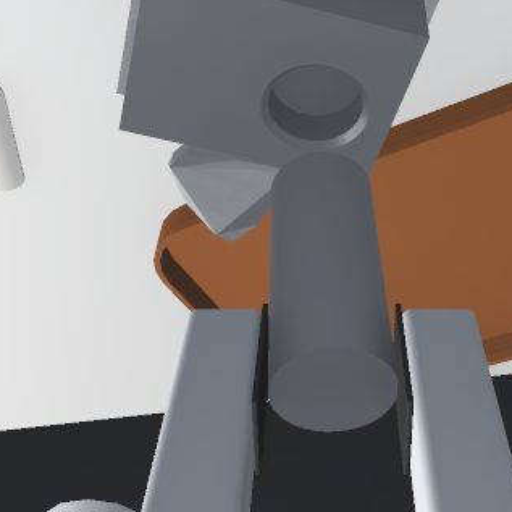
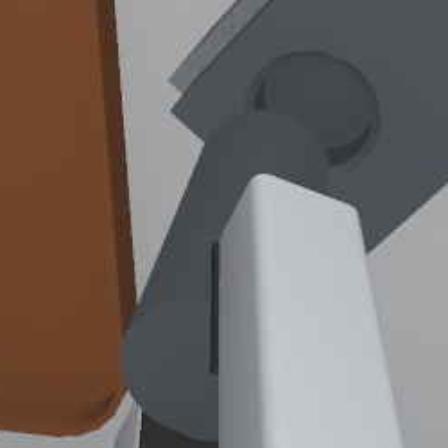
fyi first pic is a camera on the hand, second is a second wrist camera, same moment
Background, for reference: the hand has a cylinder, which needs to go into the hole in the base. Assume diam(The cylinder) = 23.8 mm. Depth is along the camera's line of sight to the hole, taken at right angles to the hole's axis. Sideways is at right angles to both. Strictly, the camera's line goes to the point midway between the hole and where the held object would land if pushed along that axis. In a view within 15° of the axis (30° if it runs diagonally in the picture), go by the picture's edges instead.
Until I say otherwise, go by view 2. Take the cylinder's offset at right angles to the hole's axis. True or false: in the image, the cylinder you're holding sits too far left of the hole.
True
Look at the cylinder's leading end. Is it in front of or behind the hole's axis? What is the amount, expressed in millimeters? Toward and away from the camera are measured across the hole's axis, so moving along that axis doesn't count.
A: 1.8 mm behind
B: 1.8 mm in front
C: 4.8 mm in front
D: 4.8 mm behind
A
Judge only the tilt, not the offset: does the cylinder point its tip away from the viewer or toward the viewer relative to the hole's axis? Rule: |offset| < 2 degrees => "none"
toward
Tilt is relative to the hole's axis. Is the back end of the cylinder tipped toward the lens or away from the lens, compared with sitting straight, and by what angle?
Away from the lens, 4°
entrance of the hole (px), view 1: (315, 109)
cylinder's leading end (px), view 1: (321, 192)
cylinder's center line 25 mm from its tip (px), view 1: (325, 267)
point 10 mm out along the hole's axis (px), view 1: (314, 134)
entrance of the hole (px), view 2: (311, 117)
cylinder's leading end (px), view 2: (264, 168)
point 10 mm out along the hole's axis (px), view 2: (303, 135)
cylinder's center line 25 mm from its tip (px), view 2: (242, 243)
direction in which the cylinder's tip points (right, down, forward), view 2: [0.18, -0.39, 0.91]
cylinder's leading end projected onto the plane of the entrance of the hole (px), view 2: (289, 116)
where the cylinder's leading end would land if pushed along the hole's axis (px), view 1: (323, 121)
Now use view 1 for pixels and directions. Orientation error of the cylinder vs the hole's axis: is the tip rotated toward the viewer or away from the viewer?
away
